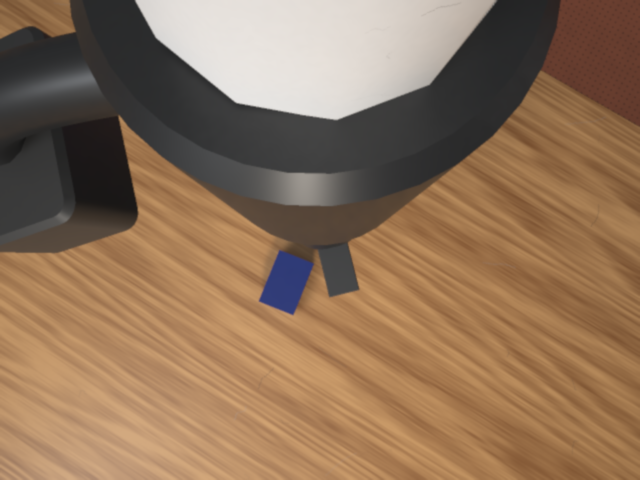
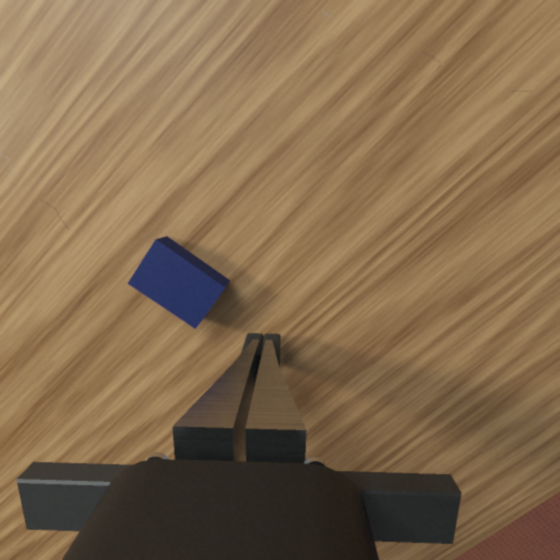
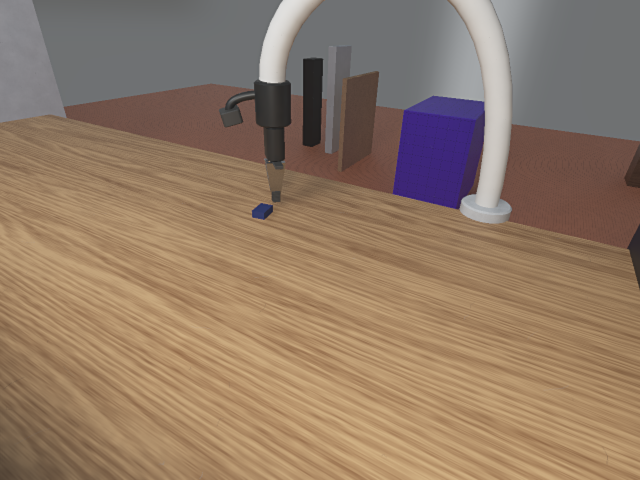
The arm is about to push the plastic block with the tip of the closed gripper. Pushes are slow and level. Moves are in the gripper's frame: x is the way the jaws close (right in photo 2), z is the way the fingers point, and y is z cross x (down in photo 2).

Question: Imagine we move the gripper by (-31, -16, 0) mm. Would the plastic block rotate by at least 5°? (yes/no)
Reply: yes
